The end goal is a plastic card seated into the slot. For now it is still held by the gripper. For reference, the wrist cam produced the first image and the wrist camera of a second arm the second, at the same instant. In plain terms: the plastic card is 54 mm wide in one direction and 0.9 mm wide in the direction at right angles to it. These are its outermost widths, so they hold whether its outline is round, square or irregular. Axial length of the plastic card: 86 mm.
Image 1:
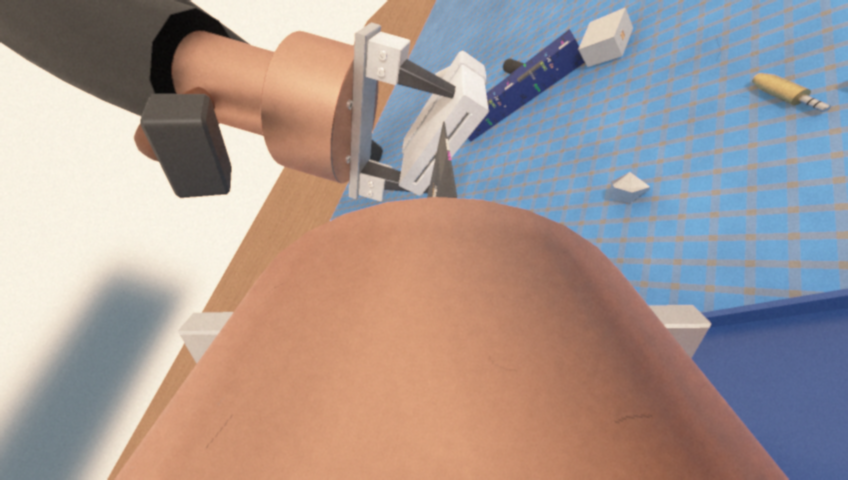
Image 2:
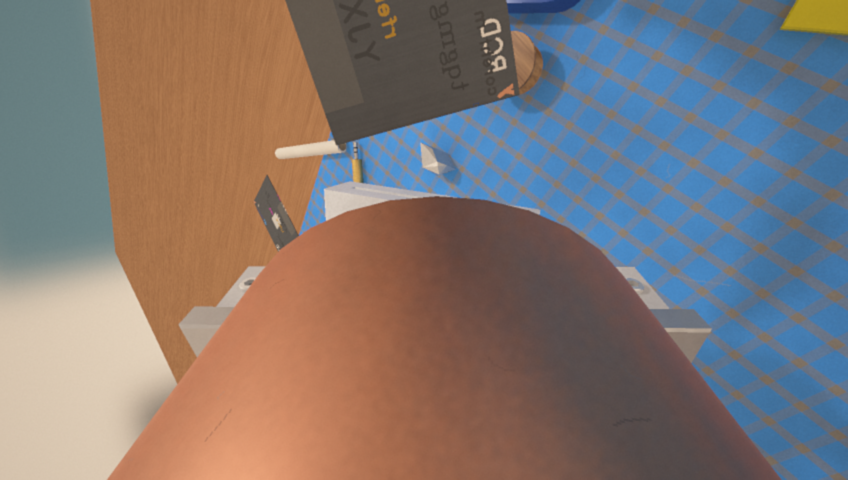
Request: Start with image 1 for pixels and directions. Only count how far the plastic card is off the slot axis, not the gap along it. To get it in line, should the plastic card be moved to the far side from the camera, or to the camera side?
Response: To the far side from the camera, 2.3 mm.
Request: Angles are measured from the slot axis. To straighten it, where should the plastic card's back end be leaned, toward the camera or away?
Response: It should be leaned away from the camera.
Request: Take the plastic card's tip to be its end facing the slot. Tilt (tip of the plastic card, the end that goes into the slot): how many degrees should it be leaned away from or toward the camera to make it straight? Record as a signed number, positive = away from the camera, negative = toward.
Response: -17.7°
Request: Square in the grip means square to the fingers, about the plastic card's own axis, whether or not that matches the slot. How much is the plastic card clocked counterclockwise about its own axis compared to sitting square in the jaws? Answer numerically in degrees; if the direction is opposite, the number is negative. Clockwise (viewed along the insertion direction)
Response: -12.8
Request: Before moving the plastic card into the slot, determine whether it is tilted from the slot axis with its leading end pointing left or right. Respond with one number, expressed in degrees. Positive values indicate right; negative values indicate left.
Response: -1.7
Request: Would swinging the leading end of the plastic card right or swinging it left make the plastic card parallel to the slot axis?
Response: Right
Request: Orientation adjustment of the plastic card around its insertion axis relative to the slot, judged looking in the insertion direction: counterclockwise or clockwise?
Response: clockwise
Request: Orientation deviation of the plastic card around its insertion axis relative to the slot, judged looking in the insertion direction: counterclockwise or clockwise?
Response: counterclockwise
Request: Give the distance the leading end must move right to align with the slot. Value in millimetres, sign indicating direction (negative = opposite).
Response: 2.9
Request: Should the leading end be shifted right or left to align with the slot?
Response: Right
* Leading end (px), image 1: (432, 174)
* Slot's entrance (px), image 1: (439, 152)
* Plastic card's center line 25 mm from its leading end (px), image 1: (432, 194)
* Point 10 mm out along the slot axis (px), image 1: (438, 162)
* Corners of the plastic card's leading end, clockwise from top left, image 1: (442, 124), (444, 124), (424, 218), (422, 217)
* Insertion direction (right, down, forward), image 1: [0.05, -0.76, 0.65]
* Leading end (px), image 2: (424, 121)
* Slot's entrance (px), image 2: (426, 198)
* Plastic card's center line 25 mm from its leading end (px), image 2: (400, 21)
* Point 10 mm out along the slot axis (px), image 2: (428, 167)
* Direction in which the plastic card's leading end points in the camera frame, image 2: [0.25, 0.90, 0.36]
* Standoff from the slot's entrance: 23.6 mm
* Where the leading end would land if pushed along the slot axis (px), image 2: (420, 201)
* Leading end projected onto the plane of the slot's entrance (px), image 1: (434, 148)
